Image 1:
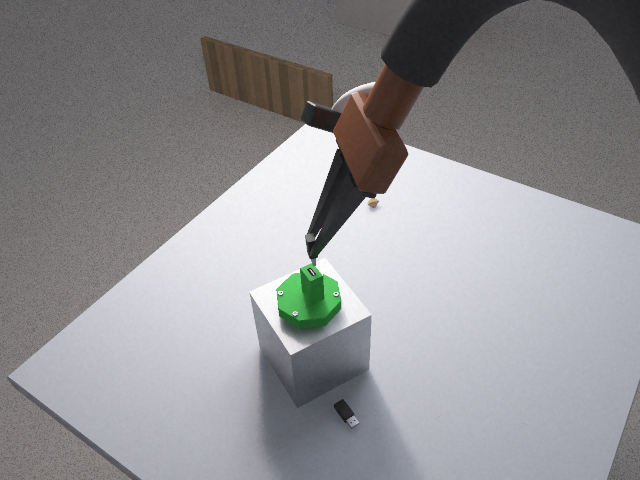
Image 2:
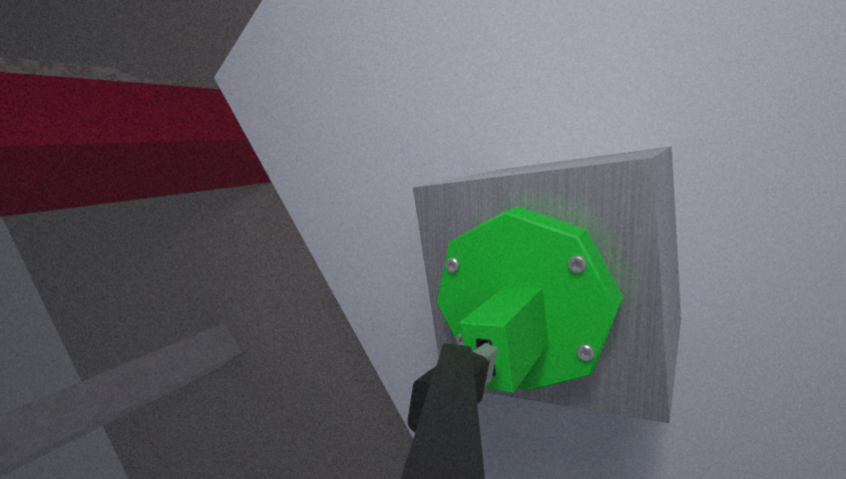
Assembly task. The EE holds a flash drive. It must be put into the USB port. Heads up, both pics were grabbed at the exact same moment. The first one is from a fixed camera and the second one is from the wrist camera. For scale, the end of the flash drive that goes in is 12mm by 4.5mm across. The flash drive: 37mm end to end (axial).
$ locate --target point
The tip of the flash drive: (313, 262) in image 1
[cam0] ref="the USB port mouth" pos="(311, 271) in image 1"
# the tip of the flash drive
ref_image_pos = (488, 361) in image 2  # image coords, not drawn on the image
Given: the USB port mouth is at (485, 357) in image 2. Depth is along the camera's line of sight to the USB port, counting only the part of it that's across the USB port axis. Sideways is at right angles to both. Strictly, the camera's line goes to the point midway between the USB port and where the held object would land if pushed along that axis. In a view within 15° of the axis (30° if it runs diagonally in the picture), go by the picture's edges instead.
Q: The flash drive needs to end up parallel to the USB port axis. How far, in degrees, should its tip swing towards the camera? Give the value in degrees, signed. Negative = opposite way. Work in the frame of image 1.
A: -6
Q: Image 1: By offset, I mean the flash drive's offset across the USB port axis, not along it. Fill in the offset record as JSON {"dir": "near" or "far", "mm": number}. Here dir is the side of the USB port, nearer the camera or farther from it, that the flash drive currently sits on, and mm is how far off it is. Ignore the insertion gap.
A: {"dir": "far", "mm": 5.5}
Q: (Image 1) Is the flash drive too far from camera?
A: Yes
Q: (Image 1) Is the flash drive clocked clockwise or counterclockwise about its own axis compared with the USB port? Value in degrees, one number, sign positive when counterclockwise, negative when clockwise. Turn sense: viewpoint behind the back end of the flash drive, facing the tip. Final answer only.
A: -16
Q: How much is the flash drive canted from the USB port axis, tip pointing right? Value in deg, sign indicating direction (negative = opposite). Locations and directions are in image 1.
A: 3
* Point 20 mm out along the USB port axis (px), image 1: (310, 260)
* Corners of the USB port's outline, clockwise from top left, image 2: (476, 339), (490, 341), (494, 375), (481, 373)
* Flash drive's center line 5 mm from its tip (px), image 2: (481, 367)
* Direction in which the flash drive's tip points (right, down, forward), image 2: [0.53, -0.10, 0.84]
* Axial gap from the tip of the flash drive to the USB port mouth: 9.2 mm
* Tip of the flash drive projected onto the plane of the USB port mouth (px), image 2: (499, 350)
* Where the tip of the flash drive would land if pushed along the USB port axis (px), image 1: (314, 268)
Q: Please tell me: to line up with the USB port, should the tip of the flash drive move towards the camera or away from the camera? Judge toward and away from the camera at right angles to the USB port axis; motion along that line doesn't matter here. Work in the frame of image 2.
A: Away
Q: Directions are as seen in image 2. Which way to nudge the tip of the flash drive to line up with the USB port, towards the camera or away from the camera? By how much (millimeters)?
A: 6.3 mm away
